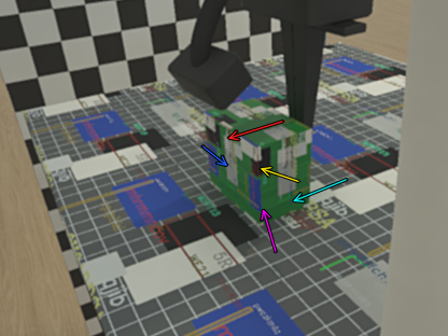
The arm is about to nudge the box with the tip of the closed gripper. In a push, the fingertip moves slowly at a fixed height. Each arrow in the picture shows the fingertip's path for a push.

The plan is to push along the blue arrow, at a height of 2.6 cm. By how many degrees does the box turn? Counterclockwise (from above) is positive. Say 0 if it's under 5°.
14
